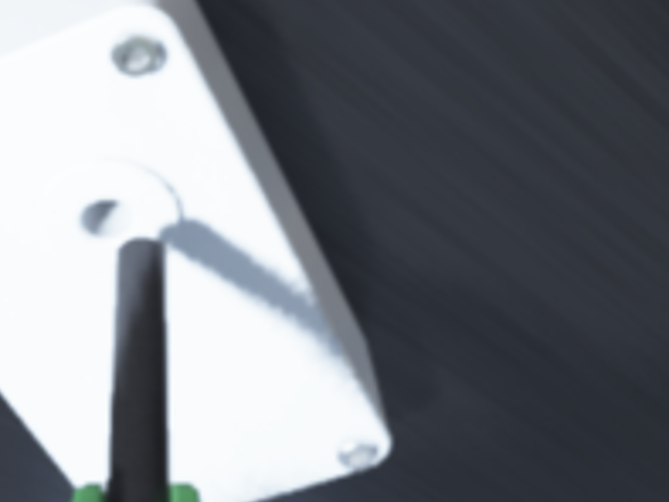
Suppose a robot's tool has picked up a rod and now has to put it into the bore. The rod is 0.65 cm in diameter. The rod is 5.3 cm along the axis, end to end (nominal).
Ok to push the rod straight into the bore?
Not yet. Swing the rod's back end 4° towards the camera, pivoting on its leading end. Shift the rod 4.3 mm left and 1.0 mm away from the camera. Then slide it straight in.
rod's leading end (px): (141, 254)
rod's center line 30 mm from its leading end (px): (138, 467)
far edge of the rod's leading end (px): (141, 273)
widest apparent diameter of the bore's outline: 53 px
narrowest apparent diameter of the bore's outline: 41 px
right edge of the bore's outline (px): (134, 222)
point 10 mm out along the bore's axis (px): (106, 274)
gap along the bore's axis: 7.5 mm
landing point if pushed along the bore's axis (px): (141, 216)
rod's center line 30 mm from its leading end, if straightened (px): (143, 453)
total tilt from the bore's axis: 4°
